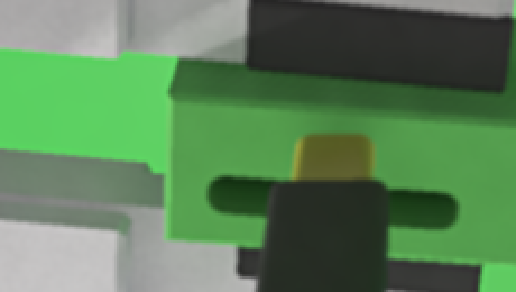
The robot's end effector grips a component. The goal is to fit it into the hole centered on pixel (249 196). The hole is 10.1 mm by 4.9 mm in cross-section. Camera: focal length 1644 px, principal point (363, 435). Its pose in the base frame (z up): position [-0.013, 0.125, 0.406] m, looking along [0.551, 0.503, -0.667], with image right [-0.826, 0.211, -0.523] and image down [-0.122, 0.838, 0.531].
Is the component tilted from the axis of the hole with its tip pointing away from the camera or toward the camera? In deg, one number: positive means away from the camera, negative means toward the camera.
-4
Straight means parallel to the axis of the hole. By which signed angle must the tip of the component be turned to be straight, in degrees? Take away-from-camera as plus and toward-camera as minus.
+4°
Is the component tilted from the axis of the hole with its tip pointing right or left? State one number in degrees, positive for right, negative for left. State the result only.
1
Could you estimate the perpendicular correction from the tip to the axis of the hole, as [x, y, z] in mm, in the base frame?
[9.6, 4.8, 6.0]
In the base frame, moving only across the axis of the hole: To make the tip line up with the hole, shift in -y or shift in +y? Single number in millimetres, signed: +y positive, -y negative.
4.8
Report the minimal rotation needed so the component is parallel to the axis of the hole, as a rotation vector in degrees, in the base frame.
[3, -2, 2]
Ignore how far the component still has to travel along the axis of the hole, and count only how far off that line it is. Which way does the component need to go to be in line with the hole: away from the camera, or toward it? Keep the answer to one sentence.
It needs to go away from the camera.
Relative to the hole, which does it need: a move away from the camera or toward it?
away
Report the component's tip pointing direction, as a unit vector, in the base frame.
[0.50, -0.07, -0.86]
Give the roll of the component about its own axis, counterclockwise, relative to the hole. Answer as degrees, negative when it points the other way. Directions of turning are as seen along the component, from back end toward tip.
6
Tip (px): (335, 147)
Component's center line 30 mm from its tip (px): (323, 281)
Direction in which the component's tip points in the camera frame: [0.03, -0.58, 0.82]
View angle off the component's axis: 26 deg
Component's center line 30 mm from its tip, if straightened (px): (329, 260)
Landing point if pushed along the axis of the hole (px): (336, 139)
